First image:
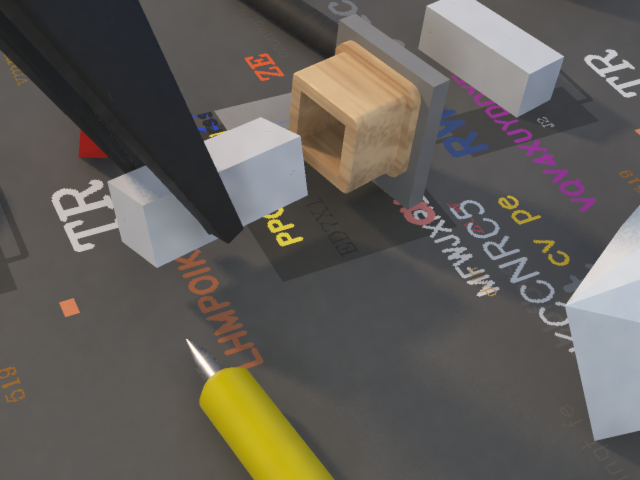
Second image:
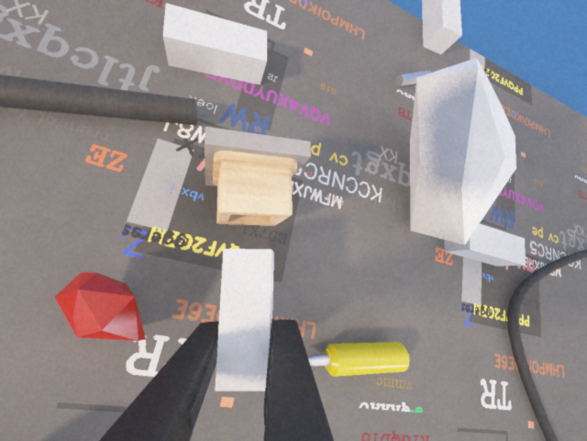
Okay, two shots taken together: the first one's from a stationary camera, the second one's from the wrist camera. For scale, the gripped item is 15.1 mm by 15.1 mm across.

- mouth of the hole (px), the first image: [319, 134]
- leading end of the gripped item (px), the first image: [284, 155]
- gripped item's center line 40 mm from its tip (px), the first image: [133, 223]
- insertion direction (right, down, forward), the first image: [0.75, -0.42, 0.51]
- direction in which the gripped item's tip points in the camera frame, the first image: [0.77, -0.40, 0.49]
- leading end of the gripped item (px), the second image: [250, 250]
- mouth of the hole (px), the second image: [252, 219]
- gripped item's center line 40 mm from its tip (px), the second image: [245, 378]
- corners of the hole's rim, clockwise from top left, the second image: [230, 214], [279, 216], [269, 224], [227, 222]
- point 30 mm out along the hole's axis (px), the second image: [251, 310]
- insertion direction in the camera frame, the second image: [-0.02, -0.98, 0.18]
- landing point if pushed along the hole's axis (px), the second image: [251, 220]
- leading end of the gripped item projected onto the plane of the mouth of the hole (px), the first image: [318, 139]

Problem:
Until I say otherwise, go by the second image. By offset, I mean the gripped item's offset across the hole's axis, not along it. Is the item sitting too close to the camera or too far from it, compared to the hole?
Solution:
Too far

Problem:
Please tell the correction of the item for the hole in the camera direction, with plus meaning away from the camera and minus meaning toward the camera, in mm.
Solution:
-1.5 mm

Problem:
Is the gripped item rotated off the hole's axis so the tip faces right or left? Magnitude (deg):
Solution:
right, 2°

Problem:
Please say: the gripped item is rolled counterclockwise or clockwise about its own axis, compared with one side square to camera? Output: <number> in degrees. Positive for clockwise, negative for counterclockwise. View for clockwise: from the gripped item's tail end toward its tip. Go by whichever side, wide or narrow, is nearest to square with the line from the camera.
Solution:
-8

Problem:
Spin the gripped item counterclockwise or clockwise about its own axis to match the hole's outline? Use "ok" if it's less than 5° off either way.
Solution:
clockwise
